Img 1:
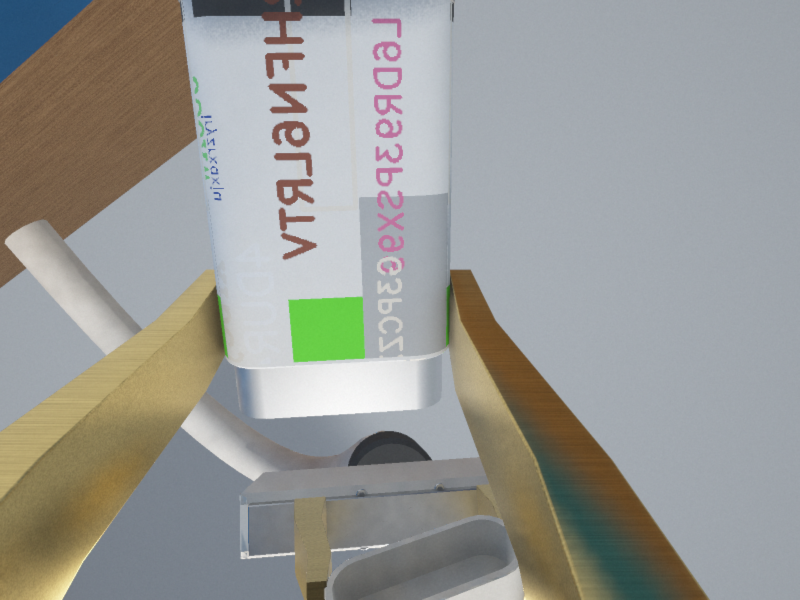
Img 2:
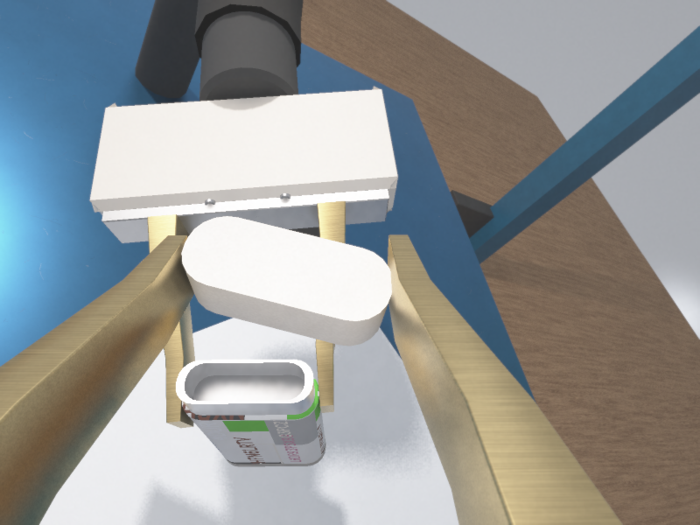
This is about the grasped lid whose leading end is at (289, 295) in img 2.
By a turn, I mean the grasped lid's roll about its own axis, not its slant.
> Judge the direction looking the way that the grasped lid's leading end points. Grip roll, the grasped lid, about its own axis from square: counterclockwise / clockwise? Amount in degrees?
clockwise, 14°
